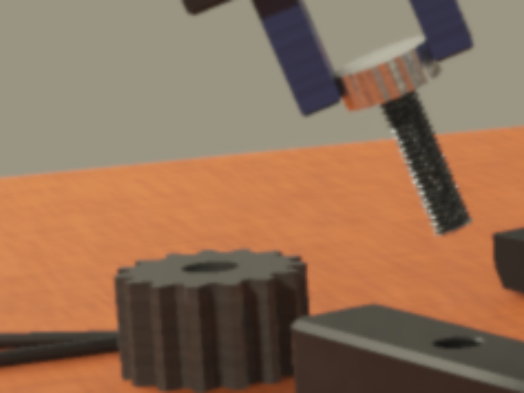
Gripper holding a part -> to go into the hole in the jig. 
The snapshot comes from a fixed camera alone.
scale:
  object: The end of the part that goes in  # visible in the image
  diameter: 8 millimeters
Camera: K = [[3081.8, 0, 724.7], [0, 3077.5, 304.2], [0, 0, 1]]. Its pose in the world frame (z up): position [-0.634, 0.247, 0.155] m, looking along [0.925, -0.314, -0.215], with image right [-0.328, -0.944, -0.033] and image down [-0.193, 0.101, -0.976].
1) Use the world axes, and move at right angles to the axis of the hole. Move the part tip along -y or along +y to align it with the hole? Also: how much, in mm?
+y, 3.6 mm
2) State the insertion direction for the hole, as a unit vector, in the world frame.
[0.00, 0.00, -1.00]
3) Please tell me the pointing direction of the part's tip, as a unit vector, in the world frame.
[-0.06, -0.33, -0.94]
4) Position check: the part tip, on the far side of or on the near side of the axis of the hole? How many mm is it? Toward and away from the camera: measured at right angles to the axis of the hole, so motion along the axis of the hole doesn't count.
Far side, 13.6 mm
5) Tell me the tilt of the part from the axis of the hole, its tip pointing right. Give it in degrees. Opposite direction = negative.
20
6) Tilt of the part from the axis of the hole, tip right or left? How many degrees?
Right, 20°
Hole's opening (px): (458, 342)
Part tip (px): (454, 228)
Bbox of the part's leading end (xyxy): [435, 219, 473, 237]
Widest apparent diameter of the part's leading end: 40 px
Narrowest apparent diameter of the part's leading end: 8 px
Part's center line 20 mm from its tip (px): (412, 132)
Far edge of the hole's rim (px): (458, 337)
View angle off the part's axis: 79°
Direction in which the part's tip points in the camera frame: [0.37, 0.90, 0.25]
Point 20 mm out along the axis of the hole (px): (452, 237)
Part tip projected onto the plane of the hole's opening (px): (459, 326)
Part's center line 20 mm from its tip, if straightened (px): (448, 124)
